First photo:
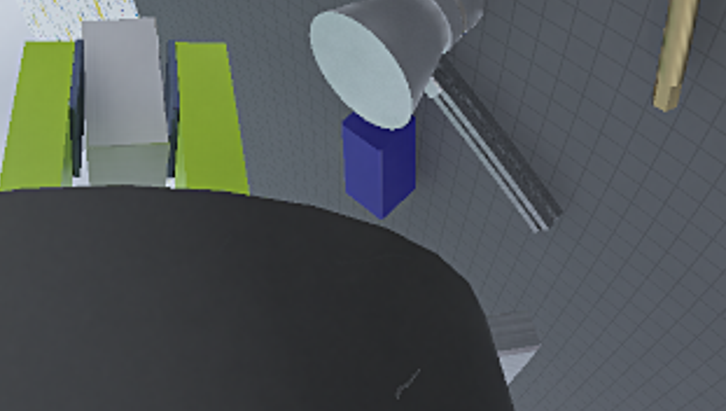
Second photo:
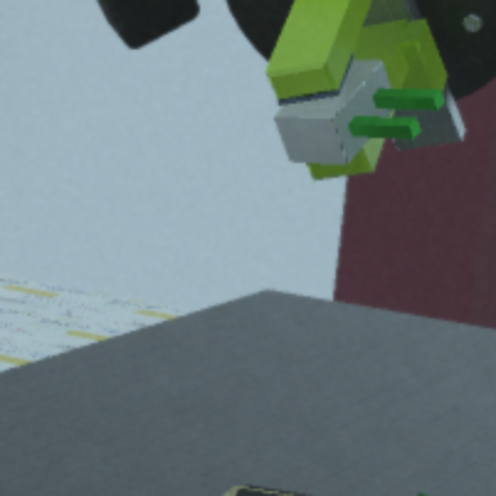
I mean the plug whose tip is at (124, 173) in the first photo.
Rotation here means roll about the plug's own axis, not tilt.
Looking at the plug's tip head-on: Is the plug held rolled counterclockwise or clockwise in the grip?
clockwise
